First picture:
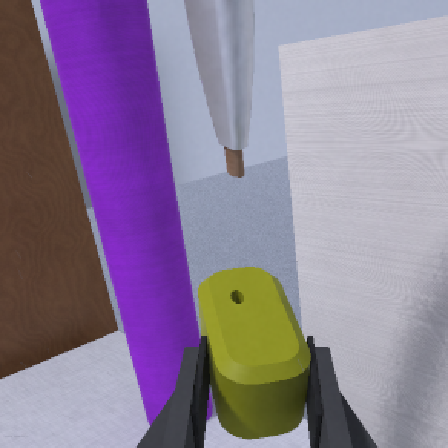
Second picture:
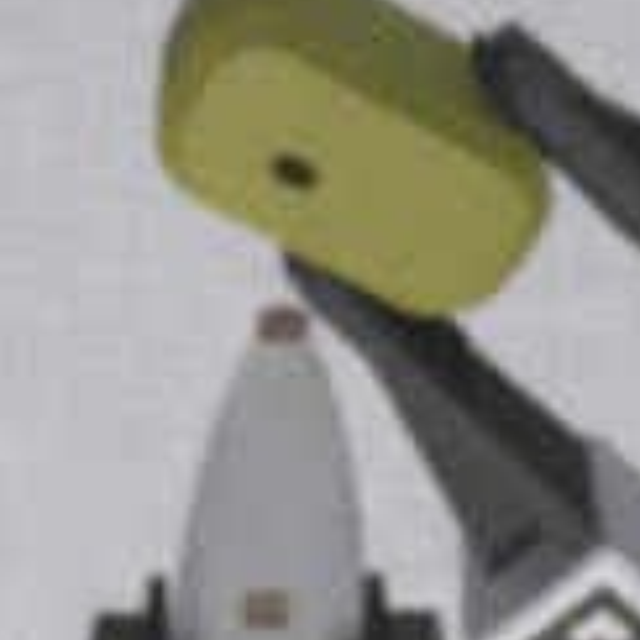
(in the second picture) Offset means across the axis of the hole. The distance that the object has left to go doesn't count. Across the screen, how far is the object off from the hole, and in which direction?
0.9 mm to the left
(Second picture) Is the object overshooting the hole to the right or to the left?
left
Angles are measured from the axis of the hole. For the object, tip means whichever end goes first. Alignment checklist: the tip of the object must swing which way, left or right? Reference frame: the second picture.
left
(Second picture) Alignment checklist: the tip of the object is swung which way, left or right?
right
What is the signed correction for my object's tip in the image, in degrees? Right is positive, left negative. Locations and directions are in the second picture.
-2°
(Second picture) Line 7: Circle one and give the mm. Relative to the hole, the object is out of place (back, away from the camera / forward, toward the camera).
Forward, toward the camera, 0.8 mm
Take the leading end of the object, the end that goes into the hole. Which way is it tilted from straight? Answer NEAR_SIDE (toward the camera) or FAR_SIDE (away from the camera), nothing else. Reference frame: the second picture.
NEAR_SIDE
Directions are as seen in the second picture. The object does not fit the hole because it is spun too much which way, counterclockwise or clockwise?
counterclockwise
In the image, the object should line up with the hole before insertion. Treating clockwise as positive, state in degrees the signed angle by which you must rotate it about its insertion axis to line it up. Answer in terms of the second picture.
+30°
